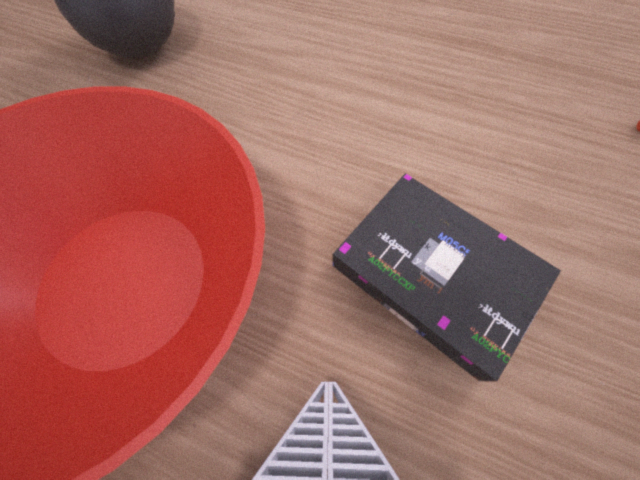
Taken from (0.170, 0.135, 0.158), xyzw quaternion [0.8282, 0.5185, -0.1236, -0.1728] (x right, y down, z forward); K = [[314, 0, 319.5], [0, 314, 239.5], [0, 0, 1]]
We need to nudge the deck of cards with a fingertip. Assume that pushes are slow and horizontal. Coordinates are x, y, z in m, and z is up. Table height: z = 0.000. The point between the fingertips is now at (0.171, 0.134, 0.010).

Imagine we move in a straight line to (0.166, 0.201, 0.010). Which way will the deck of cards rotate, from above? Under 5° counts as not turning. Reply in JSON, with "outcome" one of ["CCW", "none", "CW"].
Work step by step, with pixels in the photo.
The push goes from (328, 385) to (453, 308).
In the photo, it goes mostly right.
The center of mass is at (438, 268).
The push's line passes below the center of mass.
Pushing right, below the center of mass, turns it counterclockwise.
Answer: {"outcome": "CCW"}
